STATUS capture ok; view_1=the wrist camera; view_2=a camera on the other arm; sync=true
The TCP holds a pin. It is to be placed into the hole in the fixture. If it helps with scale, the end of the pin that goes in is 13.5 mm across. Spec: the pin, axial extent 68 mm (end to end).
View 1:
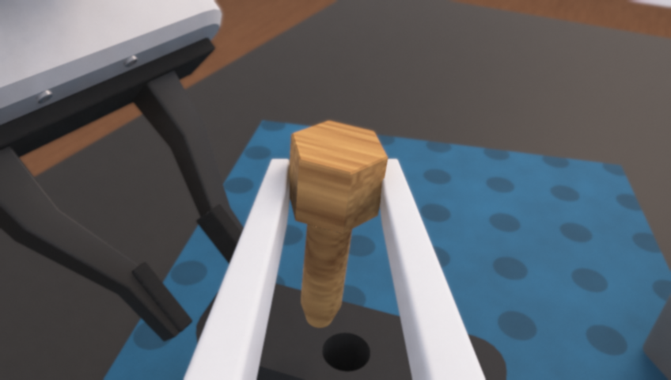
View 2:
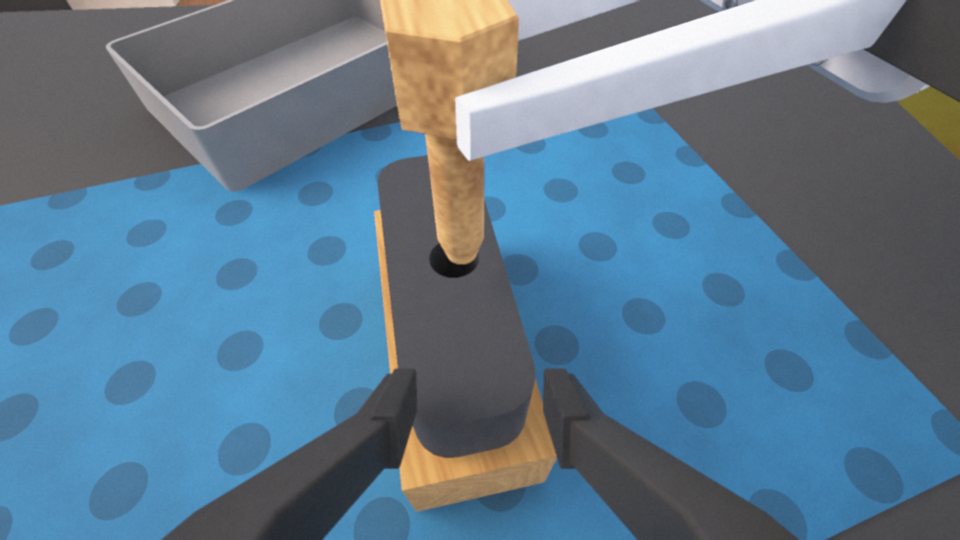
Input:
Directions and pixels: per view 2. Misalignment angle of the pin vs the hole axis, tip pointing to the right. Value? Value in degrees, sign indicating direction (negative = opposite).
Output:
0.2
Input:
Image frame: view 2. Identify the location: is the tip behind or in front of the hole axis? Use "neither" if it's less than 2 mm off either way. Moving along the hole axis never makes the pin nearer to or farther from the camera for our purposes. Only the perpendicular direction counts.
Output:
In front
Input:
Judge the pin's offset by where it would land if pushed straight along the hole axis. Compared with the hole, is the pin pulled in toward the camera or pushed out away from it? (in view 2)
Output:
Pulled in
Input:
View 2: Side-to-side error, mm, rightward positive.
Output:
3 mm
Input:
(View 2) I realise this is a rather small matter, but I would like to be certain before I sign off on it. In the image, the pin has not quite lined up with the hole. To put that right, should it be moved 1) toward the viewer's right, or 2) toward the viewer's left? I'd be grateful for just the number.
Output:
2
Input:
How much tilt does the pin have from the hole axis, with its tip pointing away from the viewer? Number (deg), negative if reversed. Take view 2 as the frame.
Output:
-2.9
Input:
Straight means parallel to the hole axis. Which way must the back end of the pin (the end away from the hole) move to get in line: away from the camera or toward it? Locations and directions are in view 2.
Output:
Toward it
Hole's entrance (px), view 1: [346, 351]
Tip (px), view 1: [319, 317]
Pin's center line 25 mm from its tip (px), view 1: [325, 263]
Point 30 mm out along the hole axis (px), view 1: [351, 289]
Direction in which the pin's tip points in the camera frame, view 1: [-0.09, 0.81, 0.58]
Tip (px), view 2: [461, 252]
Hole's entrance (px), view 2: [454, 257]
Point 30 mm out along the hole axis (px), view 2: [449, 192]
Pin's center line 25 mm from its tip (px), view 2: [458, 188]
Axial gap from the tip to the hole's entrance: 15 mm
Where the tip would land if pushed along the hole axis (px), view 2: [463, 280]
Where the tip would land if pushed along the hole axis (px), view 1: [317, 346]
